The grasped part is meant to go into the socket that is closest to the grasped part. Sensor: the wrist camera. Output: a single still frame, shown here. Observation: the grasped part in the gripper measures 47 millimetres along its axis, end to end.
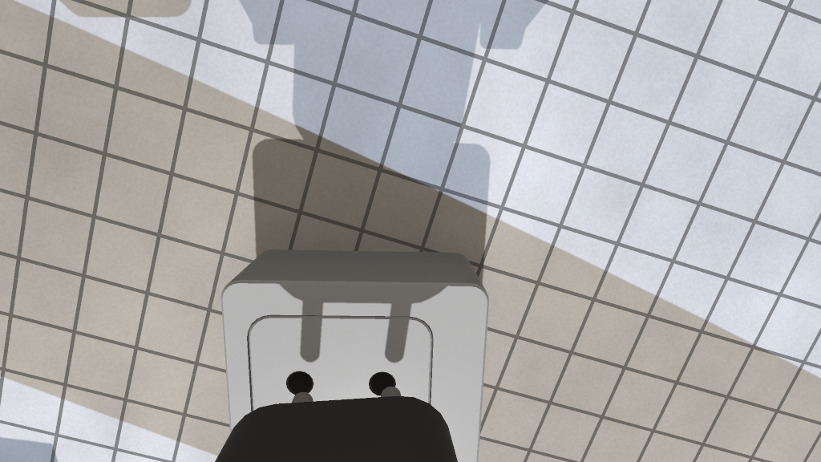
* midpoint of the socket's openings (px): (341, 383)
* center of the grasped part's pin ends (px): (347, 397)
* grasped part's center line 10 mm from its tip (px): (343, 424)
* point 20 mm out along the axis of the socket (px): (328, 444)
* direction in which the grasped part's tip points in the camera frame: [-0.07, -0.14, 0.99]
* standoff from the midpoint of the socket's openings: 6 mm
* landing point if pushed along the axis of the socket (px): (350, 382)
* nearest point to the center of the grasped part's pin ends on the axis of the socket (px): (338, 398)
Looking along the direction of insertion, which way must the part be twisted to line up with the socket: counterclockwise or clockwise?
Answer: clockwise
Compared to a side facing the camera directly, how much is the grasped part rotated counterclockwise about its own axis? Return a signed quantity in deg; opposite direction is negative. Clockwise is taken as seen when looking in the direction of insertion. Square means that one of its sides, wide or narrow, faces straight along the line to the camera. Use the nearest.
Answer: 9.7
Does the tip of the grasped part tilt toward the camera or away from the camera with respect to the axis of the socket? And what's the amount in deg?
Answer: away, 4.7 degrees
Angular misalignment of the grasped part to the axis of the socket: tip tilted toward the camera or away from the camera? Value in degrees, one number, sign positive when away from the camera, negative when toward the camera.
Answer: 4.7
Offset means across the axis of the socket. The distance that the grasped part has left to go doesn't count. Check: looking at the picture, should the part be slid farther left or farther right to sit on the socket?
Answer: Farther left
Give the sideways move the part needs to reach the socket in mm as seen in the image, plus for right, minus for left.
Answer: -2 mm
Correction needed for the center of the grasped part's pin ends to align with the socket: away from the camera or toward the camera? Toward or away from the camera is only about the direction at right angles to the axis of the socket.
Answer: away
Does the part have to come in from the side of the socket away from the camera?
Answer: No
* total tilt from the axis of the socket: 4.9 degrees
